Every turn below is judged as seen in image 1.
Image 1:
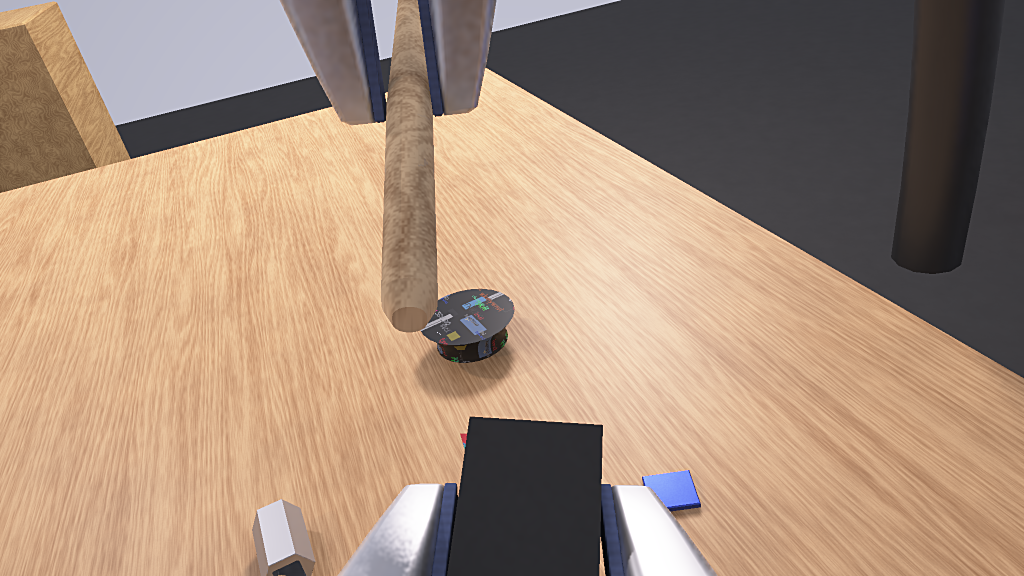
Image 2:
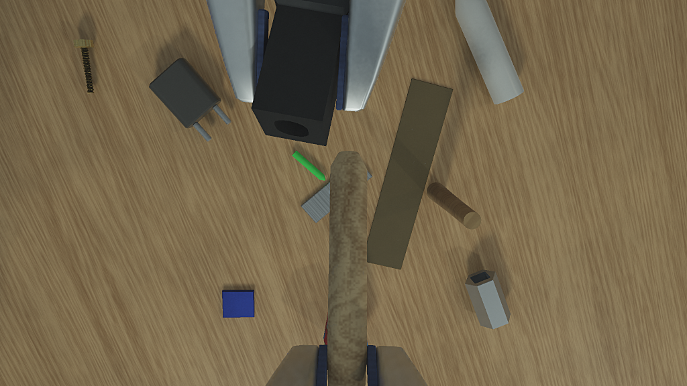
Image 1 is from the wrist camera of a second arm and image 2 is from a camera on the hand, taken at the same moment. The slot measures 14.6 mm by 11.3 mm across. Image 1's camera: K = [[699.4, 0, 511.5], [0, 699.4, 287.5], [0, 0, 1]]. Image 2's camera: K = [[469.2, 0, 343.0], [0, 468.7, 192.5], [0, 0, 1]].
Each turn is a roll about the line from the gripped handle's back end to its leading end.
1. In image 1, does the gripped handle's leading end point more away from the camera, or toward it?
Toward
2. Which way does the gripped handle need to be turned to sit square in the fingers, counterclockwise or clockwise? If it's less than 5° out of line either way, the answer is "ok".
Counterclockwise
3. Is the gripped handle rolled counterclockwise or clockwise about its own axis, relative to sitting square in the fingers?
Clockwise
